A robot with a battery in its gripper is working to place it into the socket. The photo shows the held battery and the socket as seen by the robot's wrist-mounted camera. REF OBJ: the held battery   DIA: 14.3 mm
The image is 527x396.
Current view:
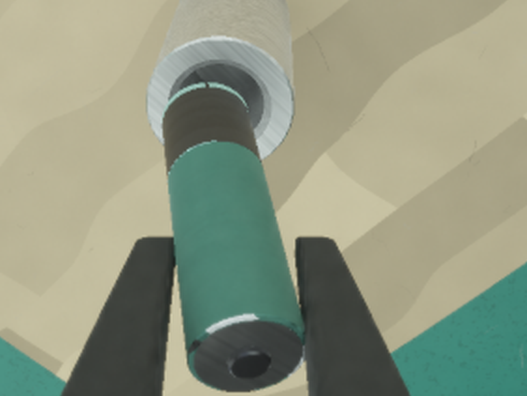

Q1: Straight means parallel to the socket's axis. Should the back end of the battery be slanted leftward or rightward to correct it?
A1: It should be slanted leftward.
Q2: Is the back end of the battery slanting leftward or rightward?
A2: It slants rightward.
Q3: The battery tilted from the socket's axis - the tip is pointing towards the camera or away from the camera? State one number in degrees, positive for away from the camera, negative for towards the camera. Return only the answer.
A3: -6
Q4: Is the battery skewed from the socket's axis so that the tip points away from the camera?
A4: no
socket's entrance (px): [219, 107]
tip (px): [205, 118]
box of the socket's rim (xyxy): [175, 66, 263, 146]
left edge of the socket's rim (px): [175, 100]
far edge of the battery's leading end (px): [198, 154]
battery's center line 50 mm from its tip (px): [248, 358]
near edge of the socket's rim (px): [226, 67]
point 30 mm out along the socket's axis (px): [205, 200]
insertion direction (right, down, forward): [0.05, -0.60, 0.80]
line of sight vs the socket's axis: 25°
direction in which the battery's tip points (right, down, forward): [-0.13, -0.70, 0.70]
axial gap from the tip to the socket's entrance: 6.0 mm
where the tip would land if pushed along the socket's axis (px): [207, 103]
